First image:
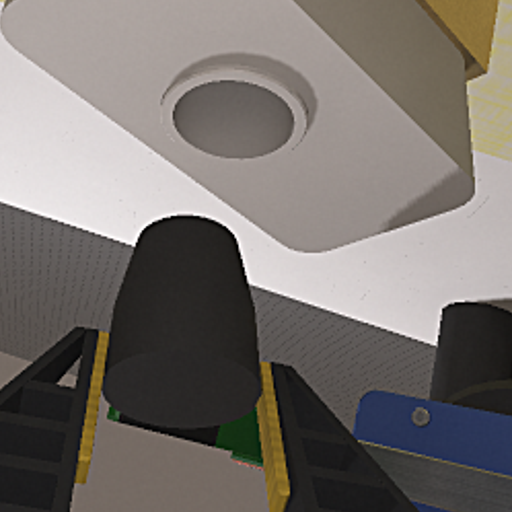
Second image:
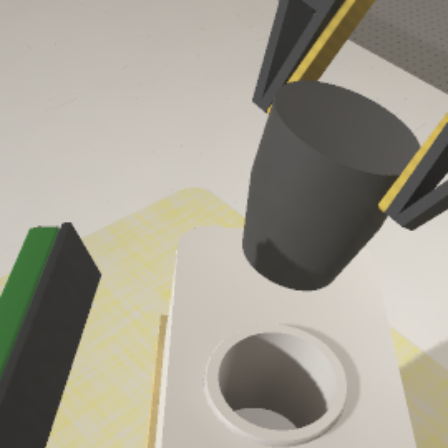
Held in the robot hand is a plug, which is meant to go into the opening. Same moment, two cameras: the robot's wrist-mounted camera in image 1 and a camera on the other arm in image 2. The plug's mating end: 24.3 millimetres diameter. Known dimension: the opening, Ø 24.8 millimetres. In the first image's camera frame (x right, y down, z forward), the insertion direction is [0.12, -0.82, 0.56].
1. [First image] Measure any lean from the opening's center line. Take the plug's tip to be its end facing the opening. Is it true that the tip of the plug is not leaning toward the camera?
Yes

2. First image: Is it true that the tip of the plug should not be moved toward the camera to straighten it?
No

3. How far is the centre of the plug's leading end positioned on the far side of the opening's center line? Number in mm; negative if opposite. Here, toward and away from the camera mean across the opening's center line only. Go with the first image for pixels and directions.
-0.9

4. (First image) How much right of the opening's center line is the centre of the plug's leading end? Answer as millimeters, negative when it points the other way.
-5.8

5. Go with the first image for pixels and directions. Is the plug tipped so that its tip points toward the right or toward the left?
Its tip points toward the left.

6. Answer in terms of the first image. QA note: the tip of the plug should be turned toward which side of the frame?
Right
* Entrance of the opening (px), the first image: (233, 121)
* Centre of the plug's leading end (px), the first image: (187, 247)
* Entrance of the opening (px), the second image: (278, 378)
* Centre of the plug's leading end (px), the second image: (291, 254)
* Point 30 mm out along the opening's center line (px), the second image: (310, 278)
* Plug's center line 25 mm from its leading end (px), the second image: (341, 145)
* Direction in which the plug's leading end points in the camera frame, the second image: [-0.42, 0.74, 0.53]
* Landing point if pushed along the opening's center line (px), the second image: (261, 359)
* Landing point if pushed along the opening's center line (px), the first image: (205, 115)

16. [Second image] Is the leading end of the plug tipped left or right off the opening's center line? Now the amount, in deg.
Left, 7.0°

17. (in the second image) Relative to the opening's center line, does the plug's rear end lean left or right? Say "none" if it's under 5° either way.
Right
